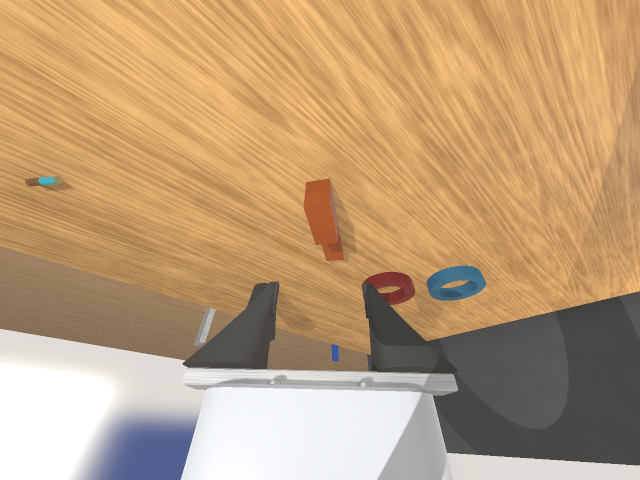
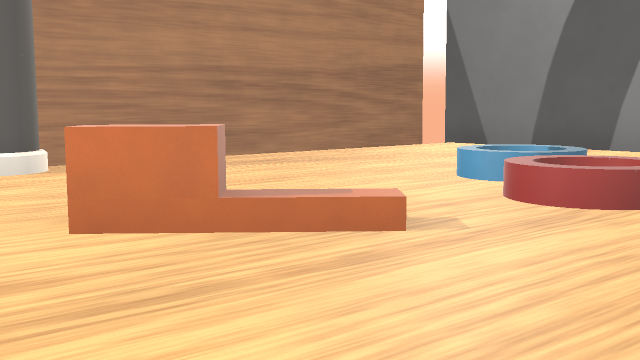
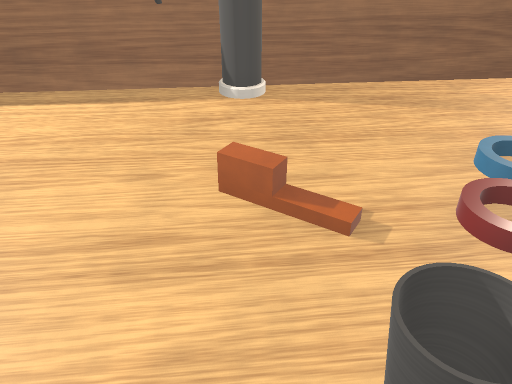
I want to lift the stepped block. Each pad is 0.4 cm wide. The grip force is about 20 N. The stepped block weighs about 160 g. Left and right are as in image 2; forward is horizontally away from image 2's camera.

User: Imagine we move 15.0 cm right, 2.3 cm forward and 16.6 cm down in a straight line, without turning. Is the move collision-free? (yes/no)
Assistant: no
